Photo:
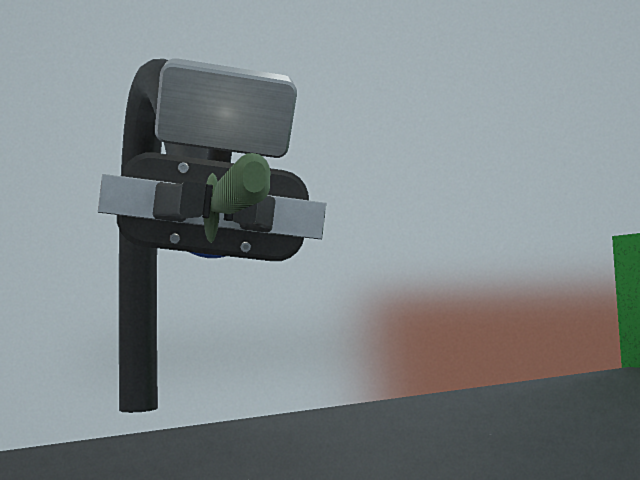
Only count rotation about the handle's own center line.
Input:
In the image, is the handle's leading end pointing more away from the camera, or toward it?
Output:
Toward

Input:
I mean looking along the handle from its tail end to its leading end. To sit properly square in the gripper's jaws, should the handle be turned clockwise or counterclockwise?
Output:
Counterclockwise
